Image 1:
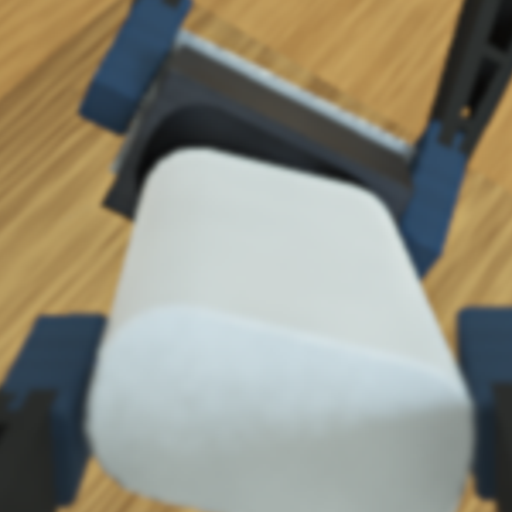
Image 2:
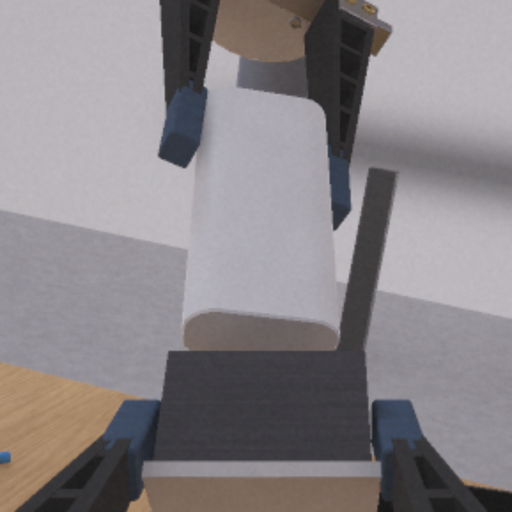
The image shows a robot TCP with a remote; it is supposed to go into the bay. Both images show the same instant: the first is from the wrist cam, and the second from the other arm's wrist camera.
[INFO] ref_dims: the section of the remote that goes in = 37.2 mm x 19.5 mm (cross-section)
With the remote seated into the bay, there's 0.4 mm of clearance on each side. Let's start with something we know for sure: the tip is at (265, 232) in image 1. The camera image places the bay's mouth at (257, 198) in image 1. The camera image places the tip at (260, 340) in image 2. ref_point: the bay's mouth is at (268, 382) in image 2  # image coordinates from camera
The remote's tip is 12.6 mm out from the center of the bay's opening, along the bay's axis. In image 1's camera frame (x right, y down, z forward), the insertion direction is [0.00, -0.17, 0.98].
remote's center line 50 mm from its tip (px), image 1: (274, 332)
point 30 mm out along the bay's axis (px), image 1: (251, 250)
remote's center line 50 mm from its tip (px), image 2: (262, 192)
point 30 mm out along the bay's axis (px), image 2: (272, 283)
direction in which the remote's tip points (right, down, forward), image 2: [0.03, 0.77, -0.63]
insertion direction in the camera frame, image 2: [0.00, 0.75, -0.66]
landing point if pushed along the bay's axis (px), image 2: (258, 384)
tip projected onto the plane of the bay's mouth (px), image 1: (267, 211)
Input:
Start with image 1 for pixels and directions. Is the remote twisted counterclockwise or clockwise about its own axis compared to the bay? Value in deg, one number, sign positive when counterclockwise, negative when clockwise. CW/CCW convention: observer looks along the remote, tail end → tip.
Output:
12
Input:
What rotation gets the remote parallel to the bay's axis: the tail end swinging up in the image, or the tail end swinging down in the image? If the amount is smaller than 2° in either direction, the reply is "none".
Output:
none
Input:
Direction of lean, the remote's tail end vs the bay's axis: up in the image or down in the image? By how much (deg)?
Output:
up, 1°
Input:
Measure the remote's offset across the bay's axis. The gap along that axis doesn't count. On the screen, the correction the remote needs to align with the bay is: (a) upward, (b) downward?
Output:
(a) upward
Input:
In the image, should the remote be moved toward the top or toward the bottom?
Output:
Top
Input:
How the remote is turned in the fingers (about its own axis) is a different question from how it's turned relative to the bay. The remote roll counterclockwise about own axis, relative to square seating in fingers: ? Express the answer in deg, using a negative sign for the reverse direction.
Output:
-16
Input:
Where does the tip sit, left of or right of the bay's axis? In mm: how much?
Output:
right, 2 mm
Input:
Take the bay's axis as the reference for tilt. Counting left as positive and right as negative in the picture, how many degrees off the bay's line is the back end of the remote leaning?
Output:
-2°
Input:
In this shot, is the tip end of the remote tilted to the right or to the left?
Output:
It's tilted to the left.
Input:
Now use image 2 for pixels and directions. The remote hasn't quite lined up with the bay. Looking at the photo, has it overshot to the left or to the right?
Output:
It has overshot to the left.
